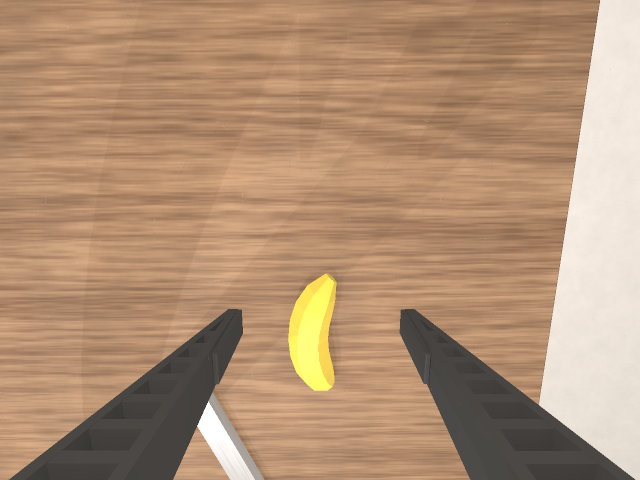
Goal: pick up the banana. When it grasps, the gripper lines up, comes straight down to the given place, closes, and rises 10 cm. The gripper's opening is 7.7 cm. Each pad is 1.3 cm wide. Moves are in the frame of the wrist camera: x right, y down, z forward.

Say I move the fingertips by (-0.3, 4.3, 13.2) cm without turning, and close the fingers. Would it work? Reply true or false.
true

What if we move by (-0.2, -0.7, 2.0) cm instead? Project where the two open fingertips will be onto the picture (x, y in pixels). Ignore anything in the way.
(247, 298) and (387, 298)

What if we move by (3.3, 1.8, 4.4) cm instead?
(312, 332) and (436, 332)
